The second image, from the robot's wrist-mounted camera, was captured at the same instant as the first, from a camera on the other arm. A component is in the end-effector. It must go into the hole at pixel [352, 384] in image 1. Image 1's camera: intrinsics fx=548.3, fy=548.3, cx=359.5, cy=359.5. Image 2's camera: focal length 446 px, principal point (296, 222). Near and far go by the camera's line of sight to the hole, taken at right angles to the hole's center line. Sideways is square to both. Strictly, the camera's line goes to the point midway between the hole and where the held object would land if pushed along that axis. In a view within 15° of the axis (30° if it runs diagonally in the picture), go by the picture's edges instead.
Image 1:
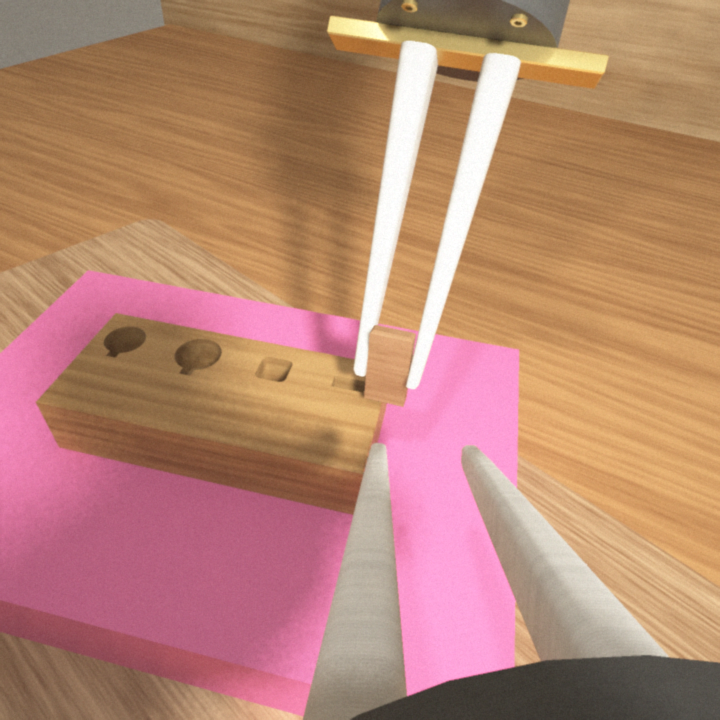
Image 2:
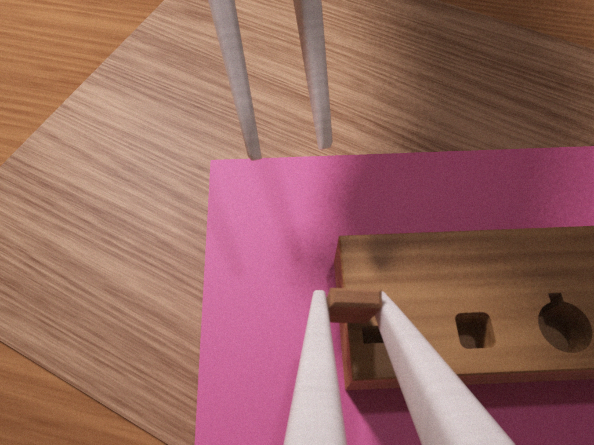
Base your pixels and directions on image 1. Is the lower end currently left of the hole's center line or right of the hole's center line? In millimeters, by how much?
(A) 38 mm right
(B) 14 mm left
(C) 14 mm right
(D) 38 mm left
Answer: C

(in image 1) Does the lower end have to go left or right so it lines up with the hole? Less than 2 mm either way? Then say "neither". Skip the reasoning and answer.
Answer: Left

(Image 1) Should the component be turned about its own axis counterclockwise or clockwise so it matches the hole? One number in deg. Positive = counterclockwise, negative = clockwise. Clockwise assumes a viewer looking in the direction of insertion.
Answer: 4
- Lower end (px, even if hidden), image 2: (344, 315)
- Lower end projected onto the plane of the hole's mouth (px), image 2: (343, 317)
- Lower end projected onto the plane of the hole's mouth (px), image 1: (384, 403)

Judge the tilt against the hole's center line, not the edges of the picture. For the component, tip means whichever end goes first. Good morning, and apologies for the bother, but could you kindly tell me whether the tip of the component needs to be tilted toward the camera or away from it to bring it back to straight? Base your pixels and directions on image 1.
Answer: Away
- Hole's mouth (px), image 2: (384, 334)
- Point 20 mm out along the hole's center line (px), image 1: (354, 348)
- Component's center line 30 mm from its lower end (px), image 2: (355, 298)

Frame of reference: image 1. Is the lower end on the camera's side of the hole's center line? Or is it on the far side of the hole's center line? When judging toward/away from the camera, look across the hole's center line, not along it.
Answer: Camera's side
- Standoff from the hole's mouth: 2 mm
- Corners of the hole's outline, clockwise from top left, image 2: (361, 326), (405, 324), (408, 341), (363, 343)

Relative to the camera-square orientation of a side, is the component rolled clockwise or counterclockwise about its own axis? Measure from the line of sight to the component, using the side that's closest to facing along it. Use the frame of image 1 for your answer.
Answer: Clockwise
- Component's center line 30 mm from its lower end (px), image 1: (392, 337)
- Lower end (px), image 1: (385, 399)

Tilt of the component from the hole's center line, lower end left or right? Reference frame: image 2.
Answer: Left

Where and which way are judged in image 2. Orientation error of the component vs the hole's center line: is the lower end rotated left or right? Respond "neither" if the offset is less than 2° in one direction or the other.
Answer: Left

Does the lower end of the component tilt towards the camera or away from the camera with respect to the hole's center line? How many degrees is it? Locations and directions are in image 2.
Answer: Away, 4°

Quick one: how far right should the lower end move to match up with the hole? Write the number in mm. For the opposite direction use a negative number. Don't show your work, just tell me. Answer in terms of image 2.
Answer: 16

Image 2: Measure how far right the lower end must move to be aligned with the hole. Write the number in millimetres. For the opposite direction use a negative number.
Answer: 16
